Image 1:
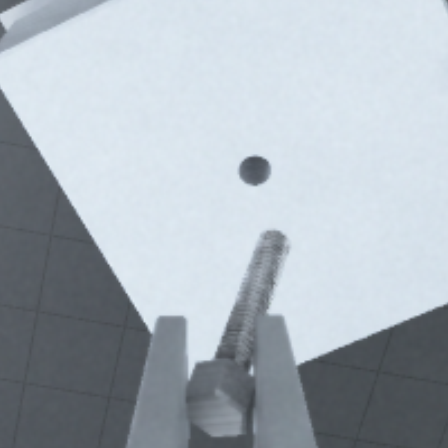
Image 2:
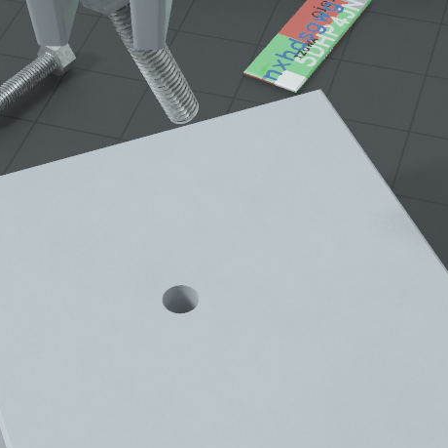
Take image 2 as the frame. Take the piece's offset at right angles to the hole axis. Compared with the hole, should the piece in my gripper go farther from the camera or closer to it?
It should go closer to the camera.
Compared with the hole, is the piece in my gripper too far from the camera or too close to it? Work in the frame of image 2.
It's too far from the camera.
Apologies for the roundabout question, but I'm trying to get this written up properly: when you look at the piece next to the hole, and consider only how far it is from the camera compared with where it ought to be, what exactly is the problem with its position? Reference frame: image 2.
It's too far from the camera
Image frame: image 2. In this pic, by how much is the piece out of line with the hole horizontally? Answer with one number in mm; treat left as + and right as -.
-2.7 mm
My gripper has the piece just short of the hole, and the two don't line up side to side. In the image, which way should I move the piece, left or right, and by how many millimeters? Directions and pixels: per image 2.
Left, 2.7 mm
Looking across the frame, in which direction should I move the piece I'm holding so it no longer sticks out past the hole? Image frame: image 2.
To the left.
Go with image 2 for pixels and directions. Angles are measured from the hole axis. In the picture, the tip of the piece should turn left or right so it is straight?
left
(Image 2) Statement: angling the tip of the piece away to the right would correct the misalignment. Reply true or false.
false
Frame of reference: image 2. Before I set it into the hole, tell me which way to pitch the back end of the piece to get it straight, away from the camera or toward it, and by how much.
Away from the camera by 9°
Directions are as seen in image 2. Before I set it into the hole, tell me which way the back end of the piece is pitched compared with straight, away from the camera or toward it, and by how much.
Toward the camera by 9°
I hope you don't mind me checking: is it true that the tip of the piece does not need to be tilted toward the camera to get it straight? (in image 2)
No
